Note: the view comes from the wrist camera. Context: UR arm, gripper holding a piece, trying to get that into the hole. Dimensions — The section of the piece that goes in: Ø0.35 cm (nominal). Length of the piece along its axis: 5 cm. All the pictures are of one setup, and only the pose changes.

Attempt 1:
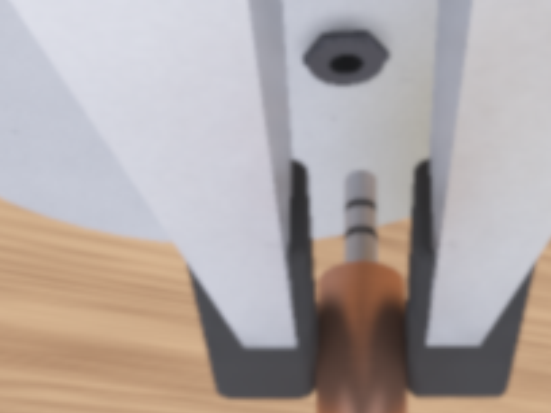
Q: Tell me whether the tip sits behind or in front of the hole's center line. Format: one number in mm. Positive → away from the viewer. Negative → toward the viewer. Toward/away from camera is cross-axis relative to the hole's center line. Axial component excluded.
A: -1.5
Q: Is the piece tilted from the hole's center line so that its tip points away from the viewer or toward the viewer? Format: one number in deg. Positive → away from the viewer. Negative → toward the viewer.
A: 7

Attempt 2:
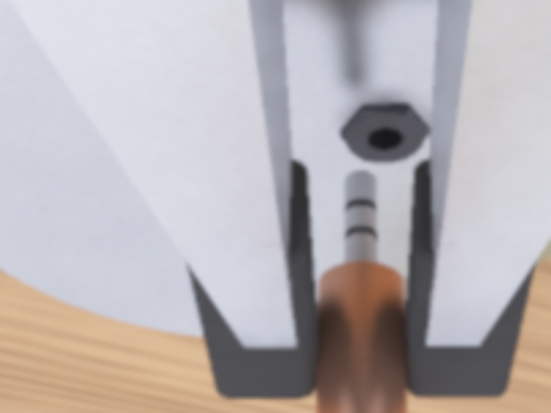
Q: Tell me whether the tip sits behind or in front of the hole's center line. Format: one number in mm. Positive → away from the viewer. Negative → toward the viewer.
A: -0.3

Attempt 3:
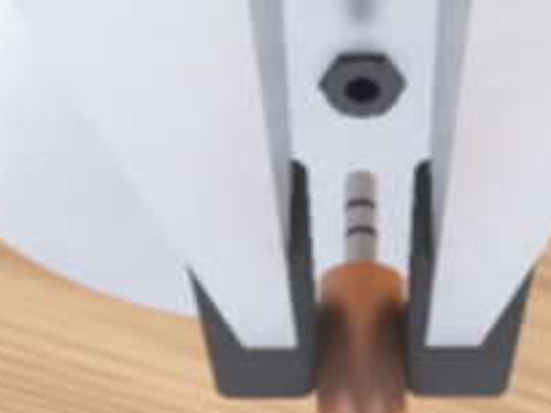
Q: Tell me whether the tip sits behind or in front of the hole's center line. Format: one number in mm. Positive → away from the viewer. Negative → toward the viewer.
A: 1.7
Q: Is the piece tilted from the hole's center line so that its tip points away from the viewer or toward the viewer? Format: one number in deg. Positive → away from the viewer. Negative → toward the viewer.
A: -5

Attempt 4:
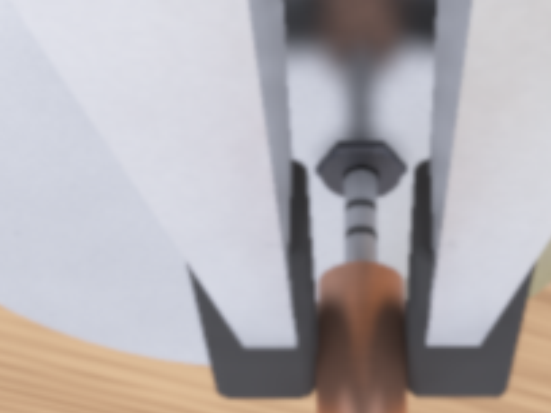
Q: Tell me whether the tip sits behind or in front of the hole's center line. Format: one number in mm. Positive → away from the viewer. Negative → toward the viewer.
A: -0.1
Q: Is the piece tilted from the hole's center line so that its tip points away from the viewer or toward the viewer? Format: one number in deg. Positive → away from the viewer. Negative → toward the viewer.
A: 0

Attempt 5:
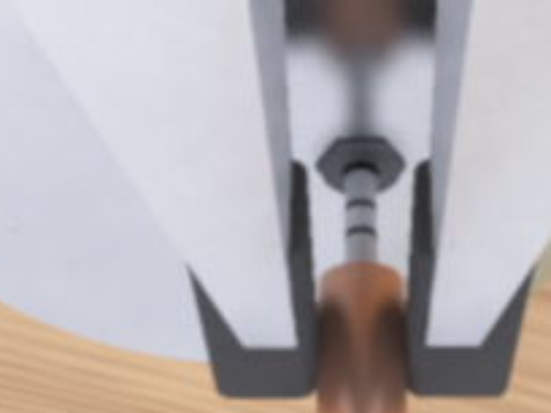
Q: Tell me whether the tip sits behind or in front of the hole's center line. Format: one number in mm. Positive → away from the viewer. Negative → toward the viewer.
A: 0.0
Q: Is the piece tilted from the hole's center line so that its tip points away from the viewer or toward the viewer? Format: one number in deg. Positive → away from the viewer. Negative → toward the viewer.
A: 0

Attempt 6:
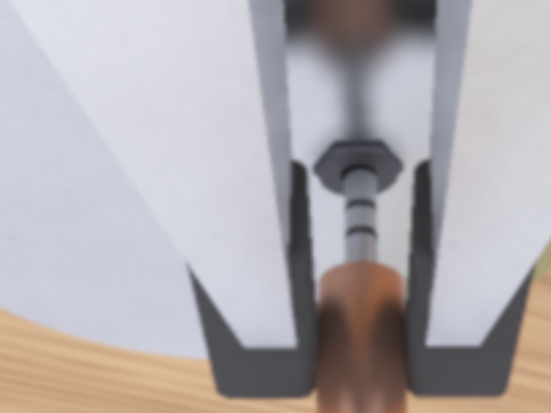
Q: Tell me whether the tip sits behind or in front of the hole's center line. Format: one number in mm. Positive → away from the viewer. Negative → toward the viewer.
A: 0.0
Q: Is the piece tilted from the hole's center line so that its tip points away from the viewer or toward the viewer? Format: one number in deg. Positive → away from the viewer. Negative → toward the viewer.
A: 2

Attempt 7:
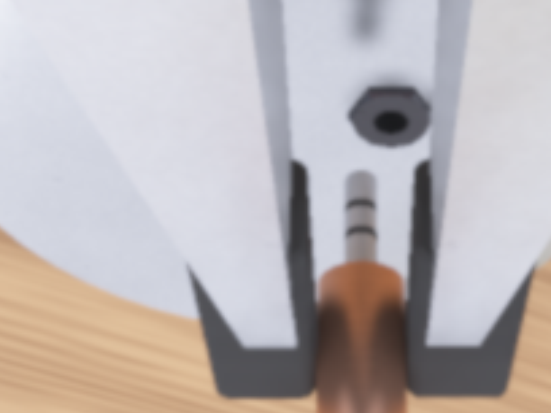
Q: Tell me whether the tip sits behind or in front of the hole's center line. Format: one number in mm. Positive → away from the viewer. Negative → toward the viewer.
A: -1.7
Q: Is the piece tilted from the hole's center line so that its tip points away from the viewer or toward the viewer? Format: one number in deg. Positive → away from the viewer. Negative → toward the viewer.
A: -2

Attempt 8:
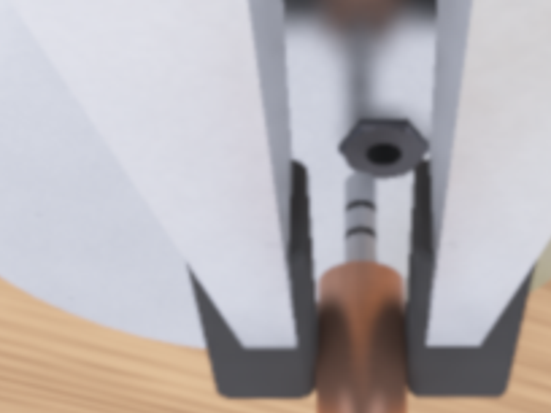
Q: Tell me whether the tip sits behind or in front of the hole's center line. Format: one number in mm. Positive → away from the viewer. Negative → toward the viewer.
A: 1.0
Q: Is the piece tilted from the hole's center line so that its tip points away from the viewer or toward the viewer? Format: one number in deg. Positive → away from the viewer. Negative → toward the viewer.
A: 1
